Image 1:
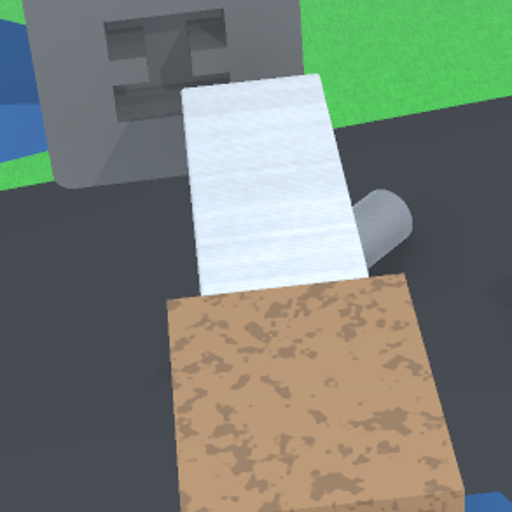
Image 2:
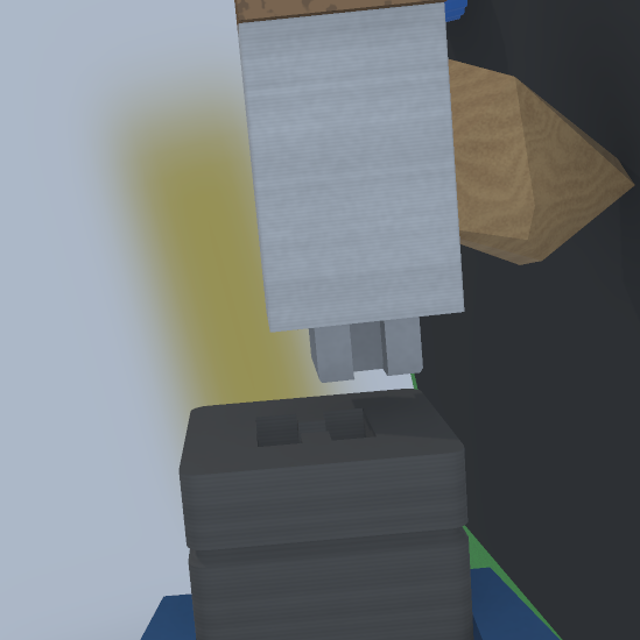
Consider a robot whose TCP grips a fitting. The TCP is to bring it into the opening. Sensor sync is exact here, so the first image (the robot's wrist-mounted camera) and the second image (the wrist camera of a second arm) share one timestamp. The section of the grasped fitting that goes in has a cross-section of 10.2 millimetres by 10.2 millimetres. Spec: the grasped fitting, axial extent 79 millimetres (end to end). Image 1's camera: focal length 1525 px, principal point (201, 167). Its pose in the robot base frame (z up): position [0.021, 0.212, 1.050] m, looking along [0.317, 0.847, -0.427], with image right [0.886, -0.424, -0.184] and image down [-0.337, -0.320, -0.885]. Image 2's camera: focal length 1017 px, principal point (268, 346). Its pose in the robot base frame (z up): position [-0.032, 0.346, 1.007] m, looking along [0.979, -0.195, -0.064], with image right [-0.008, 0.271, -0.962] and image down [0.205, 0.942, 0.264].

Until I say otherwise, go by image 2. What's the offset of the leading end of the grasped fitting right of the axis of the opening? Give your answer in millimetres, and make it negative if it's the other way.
6
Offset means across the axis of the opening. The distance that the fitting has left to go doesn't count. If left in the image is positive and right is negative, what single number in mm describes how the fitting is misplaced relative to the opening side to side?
-6 mm
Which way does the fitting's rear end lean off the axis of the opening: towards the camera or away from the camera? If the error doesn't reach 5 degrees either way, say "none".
none
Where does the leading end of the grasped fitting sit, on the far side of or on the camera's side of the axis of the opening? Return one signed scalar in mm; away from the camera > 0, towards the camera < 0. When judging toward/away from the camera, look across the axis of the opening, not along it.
7
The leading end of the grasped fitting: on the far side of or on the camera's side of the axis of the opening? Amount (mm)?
far side, 7 mm
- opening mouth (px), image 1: (169, 66)
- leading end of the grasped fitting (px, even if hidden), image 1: (252, 136)
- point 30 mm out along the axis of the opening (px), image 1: (195, 268)
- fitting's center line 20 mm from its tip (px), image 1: (273, 267)
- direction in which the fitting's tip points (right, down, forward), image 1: [-0.06, -0.55, 0.83]
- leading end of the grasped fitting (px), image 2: (364, 367)
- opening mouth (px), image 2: (313, 426)
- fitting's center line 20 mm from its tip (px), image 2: (348, 170)
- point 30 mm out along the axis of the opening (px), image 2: (288, 109)
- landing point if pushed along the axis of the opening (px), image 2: (367, 404)
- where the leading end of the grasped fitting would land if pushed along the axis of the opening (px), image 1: (247, 113)
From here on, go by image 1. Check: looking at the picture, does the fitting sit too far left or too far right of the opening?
Too far right
